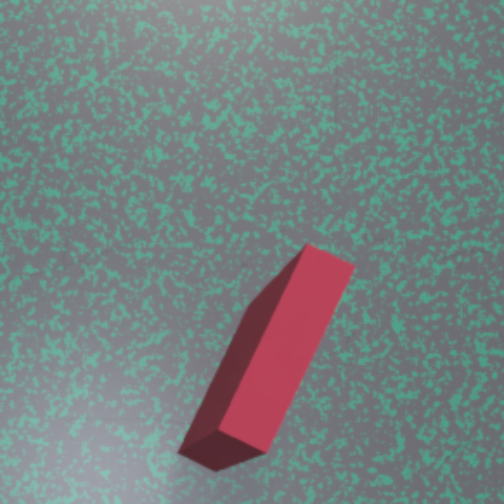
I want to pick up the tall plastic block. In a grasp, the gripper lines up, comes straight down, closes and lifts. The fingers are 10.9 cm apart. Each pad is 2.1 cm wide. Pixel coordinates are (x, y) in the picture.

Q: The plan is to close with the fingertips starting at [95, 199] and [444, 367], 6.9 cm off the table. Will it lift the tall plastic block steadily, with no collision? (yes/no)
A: yes
